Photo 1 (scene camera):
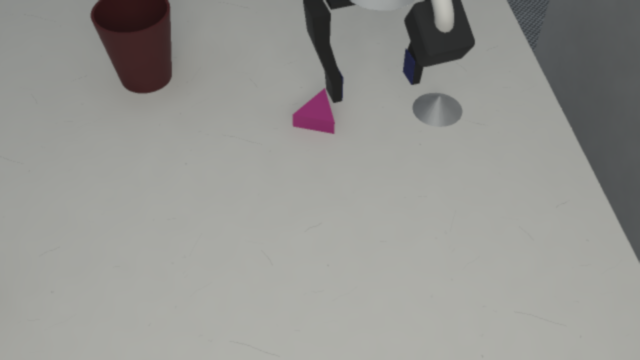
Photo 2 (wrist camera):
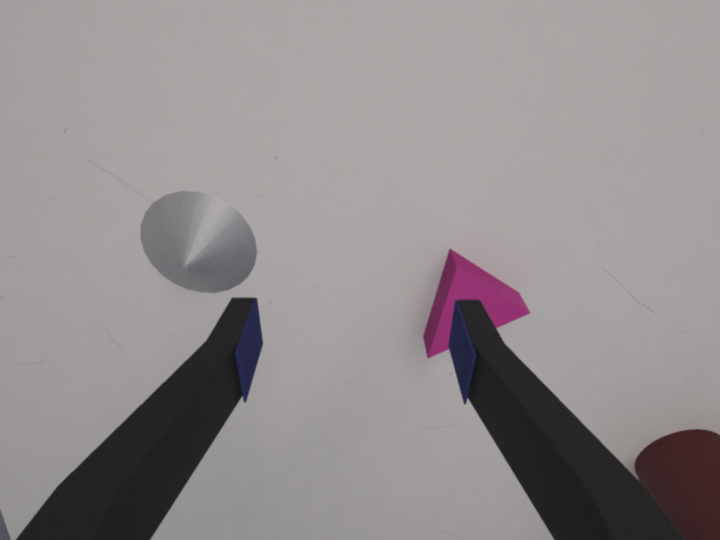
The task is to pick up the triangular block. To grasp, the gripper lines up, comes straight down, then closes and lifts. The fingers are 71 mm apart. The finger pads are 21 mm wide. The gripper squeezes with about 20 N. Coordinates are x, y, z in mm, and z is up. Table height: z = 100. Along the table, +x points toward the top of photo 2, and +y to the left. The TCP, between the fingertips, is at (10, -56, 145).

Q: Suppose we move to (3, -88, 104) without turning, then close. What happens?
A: A finger hits the triangular block on the way in.
